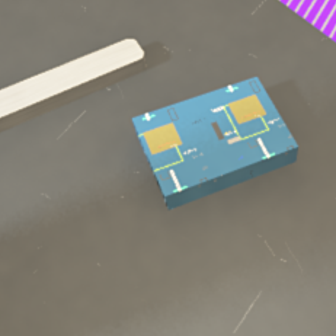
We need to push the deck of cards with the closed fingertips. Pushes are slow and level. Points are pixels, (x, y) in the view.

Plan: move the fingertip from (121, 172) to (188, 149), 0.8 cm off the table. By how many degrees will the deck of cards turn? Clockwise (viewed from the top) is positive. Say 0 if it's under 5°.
0
